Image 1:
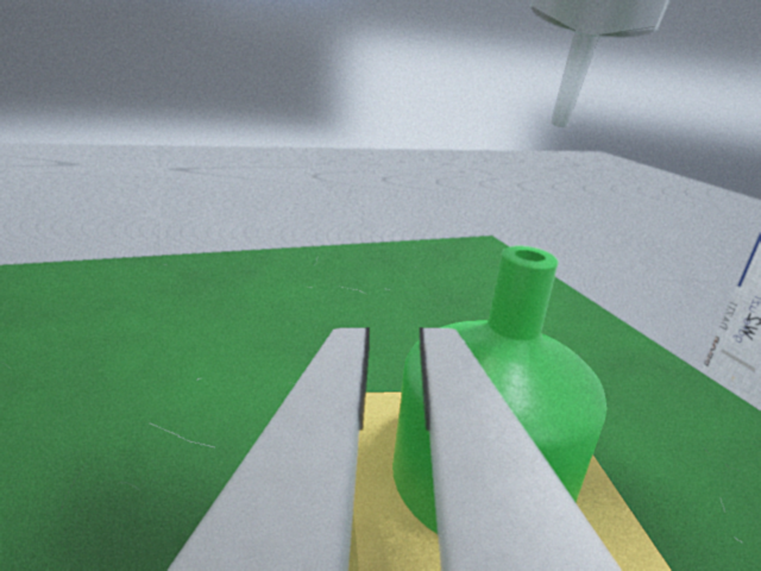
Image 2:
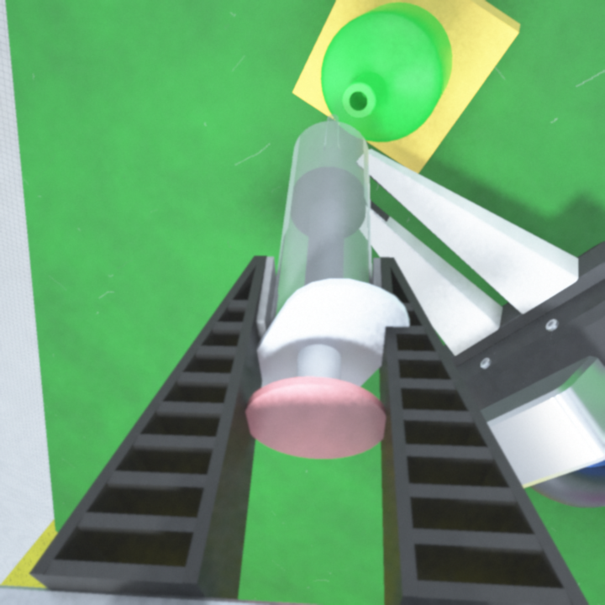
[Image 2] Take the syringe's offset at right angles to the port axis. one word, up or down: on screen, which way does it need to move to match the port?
down
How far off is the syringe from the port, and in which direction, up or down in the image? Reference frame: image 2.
1.1 mm up
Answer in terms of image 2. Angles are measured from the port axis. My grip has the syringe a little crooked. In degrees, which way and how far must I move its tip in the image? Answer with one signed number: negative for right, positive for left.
-15°
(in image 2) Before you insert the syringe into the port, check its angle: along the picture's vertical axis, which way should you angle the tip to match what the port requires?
Down
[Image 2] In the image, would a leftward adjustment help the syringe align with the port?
No
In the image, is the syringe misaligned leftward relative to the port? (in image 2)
Yes
